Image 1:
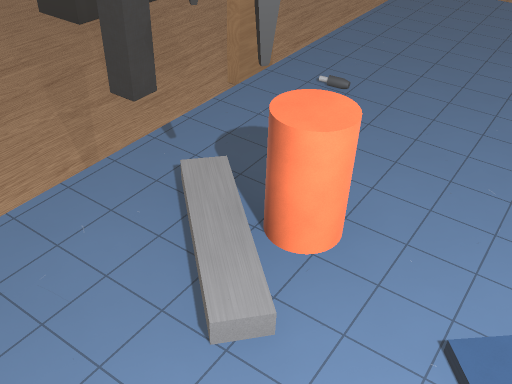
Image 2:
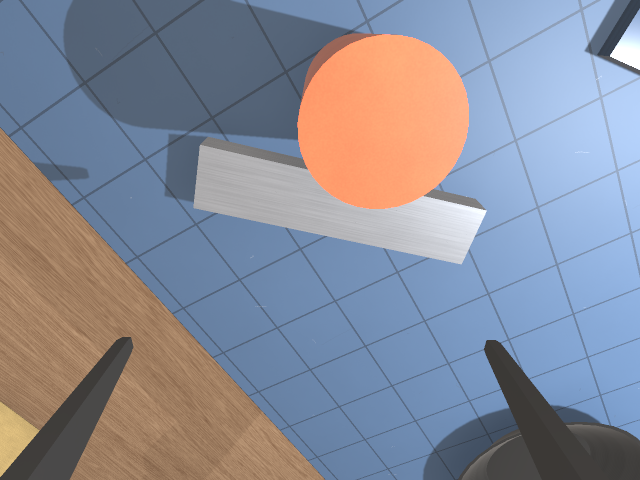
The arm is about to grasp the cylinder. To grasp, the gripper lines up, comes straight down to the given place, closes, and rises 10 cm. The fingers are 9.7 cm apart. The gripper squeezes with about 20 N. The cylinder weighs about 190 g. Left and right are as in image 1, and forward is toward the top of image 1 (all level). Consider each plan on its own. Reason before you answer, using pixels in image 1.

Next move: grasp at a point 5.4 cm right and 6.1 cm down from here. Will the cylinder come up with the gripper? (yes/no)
Open fingertips: [277, 99] and [358, 174]
Their height above the table: 7.5 cm
Way in: clear.
The fingers overlap it by 1.6 cm from their tips.
Width at the pads: 5.4 cm
Once gripped, the pads press on it head-on.
Weight: about 190 g
Center of mass: [308, 172], 0.2 cm horizontally from the middle of where it's gripped
The pads can hold that.
Answer: yes

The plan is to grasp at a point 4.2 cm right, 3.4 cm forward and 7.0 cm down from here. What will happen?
Open fingertips: [259, 89] and [326, 154]
Their height above the table: 6.6 cm
Way in: a finger hits the cylinder at [334, 117].
Answer: A finger hits the cylinder on the way in.

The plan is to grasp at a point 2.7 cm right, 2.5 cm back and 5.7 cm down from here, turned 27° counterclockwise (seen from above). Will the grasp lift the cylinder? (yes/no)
Open fingertips: [207, 120] and [346, 179]
Their height above the table: 7.9 cm
Way in: clear.
Between the pads: nothing. They close 0.6 cm to the side of it.
Answer: no
